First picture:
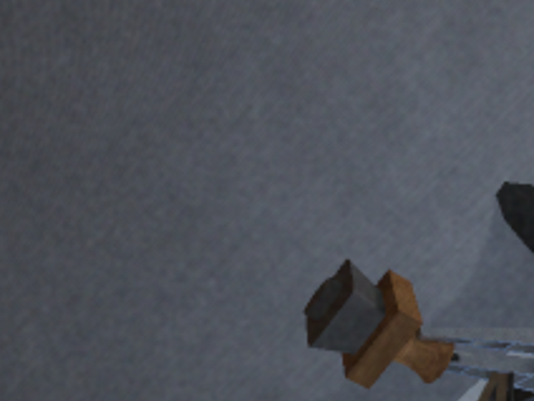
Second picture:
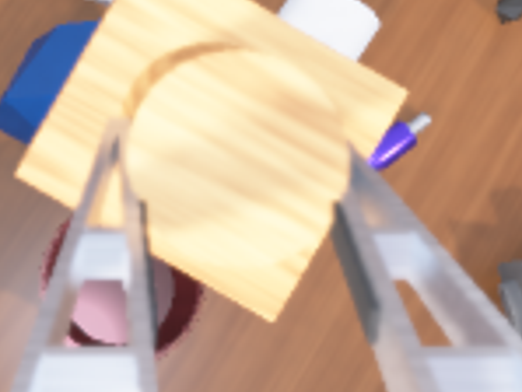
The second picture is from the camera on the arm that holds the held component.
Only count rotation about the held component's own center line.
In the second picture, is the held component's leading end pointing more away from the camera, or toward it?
Away
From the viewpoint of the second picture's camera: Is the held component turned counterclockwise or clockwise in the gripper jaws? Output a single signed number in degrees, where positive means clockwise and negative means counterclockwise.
30
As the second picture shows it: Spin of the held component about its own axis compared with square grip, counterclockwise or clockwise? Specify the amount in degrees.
30° clockwise
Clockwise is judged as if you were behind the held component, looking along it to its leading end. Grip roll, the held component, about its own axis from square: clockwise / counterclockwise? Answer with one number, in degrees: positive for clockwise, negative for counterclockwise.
30
